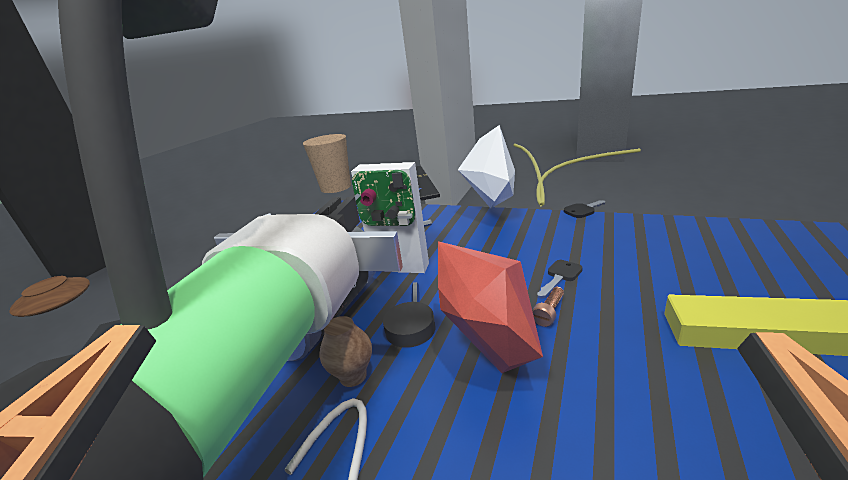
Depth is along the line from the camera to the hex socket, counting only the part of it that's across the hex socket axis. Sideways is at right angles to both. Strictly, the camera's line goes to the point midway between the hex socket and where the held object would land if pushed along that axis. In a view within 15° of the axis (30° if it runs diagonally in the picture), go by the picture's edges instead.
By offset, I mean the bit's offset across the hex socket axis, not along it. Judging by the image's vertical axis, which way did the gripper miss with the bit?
Up
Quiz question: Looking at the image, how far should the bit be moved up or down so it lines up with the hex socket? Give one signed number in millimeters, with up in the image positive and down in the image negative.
-5.2 mm
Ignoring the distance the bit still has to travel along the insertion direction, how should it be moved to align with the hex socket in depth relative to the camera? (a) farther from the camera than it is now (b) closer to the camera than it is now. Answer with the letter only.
a
